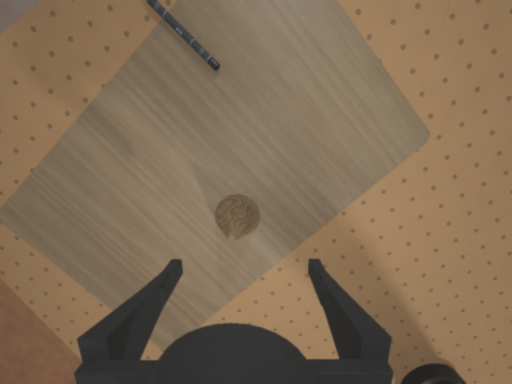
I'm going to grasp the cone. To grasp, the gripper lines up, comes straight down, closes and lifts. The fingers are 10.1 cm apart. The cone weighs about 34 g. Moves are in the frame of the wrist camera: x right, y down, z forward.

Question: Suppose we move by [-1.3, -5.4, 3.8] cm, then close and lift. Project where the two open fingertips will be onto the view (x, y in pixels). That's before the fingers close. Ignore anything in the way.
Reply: [182, 198] and [284, 197]

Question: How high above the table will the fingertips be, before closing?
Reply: 4.0 cm

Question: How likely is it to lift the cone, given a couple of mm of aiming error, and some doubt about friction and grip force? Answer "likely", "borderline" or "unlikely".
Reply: unlikely

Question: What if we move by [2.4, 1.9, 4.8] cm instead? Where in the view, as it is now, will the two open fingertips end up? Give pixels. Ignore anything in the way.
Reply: [222, 268] and [320, 267]

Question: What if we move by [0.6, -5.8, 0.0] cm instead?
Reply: [190, 195] and [316, 194]

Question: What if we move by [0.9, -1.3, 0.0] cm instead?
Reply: [193, 250] and [319, 249]

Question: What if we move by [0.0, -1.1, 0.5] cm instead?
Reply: [184, 251] and [306, 250]

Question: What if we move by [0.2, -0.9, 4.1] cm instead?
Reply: [199, 242] and [300, 241]

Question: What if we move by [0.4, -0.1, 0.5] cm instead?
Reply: [189, 262] and [311, 262]

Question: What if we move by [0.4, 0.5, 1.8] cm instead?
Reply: [194, 265] and [307, 264]

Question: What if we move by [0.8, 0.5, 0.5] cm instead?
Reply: [193, 270] and [316, 270]
